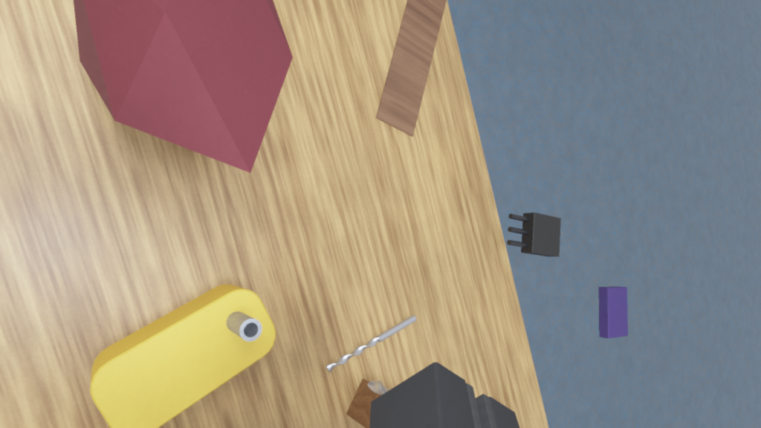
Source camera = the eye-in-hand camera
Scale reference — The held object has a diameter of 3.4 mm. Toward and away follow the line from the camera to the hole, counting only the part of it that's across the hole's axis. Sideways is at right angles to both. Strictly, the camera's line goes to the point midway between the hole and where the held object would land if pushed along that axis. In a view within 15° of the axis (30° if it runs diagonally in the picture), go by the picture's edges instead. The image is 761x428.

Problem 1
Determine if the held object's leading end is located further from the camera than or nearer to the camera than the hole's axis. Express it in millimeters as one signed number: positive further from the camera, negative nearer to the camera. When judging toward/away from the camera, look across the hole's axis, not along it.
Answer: 23.6
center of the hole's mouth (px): (250, 329)
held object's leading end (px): (372, 383)
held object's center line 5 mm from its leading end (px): (382, 389)
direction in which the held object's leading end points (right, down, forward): [-0.51, 0.04, 0.86]
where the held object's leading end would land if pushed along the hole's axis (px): (312, 352)
